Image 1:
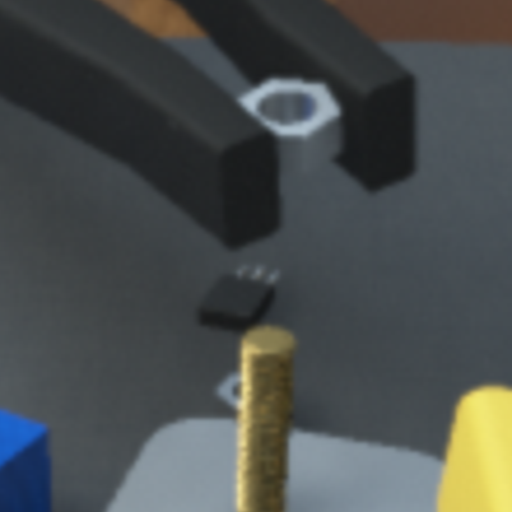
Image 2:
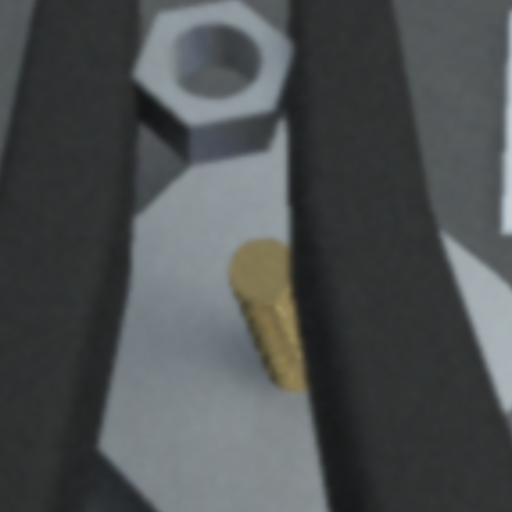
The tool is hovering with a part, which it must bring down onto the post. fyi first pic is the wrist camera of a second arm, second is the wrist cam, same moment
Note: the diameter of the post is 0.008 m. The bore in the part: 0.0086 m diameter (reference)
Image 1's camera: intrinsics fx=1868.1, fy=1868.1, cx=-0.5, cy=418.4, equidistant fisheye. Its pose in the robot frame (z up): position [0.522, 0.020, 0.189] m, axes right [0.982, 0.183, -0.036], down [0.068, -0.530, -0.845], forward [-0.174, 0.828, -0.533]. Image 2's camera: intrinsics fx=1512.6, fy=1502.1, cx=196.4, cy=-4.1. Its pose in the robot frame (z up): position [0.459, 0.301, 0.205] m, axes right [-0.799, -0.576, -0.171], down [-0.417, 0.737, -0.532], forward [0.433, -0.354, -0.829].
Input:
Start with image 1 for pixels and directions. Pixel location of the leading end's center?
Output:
(289, 148)

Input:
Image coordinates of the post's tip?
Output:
(269, 338)

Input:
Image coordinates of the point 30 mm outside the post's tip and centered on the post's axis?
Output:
(276, 153)

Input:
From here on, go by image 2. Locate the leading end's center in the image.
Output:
(213, 104)

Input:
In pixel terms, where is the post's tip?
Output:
(262, 269)

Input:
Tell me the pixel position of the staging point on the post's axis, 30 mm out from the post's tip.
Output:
(218, 146)

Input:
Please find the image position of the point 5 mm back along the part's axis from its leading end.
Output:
(214, 72)

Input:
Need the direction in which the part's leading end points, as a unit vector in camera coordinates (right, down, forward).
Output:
[0.00, 0.64, 0.77]

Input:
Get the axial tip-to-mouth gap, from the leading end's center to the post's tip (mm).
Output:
32.2

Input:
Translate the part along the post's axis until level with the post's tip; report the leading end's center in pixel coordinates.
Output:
(261, 241)

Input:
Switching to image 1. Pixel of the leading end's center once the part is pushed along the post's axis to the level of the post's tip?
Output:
(281, 348)

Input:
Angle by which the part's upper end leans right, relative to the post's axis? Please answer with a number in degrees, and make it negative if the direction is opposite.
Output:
-4

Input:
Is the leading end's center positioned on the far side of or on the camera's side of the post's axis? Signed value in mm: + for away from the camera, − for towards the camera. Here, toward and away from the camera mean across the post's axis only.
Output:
-2.7

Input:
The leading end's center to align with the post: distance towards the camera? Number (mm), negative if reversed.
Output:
-2.7

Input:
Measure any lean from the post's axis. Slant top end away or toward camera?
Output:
away

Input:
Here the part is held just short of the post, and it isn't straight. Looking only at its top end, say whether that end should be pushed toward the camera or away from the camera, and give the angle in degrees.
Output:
Away from the camera, 11°

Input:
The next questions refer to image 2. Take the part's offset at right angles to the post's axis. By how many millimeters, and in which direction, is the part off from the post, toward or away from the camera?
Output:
3.2 mm away from the camera
